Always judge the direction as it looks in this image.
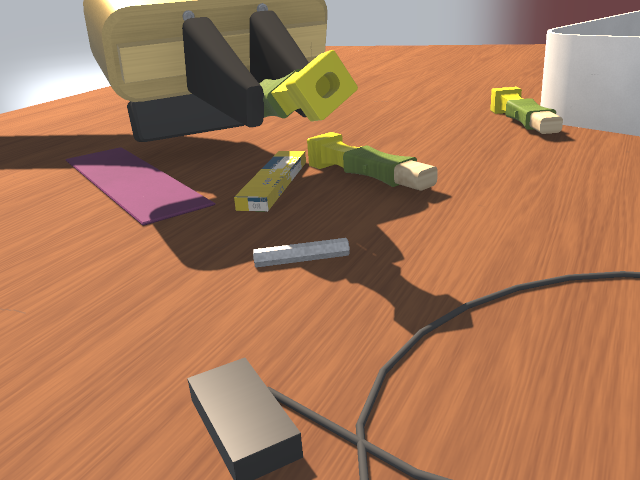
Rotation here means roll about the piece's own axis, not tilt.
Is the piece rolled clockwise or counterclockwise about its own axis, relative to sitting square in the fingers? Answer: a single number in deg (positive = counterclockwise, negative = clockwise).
27.9
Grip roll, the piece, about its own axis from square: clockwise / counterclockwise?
Counterclockwise
